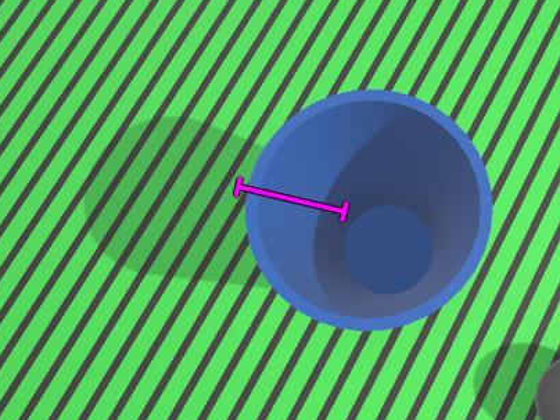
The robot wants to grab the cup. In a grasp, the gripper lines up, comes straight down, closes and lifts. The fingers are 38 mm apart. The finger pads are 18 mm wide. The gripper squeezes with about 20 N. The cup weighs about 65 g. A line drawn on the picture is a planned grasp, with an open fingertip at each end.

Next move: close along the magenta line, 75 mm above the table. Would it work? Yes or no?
Yes
